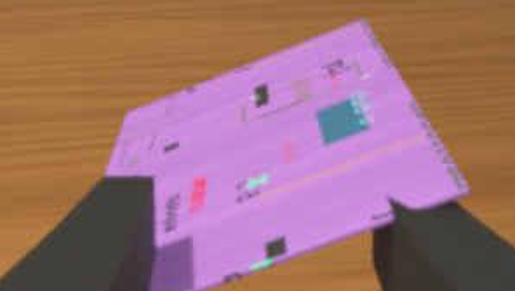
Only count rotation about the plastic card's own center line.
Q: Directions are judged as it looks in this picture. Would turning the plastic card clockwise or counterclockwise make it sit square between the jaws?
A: Clockwise
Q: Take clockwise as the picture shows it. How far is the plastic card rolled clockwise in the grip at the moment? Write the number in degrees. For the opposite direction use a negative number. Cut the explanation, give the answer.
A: -22
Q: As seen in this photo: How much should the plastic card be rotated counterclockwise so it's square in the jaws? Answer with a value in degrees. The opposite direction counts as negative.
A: -22
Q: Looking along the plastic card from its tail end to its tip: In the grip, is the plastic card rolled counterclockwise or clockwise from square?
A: Counterclockwise
